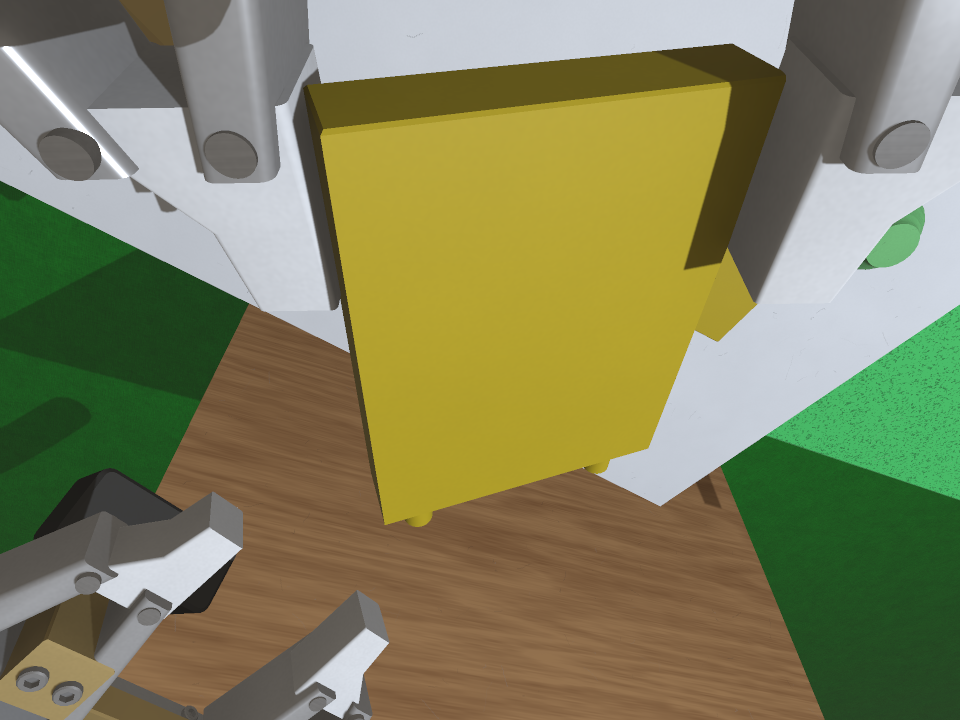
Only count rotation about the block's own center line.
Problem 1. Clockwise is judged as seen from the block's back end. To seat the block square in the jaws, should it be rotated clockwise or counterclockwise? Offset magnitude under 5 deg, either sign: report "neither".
clockwise
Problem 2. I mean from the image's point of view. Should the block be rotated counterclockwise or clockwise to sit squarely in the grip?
clockwise
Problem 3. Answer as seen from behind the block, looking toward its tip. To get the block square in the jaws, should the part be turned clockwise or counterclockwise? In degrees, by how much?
19 deg clockwise
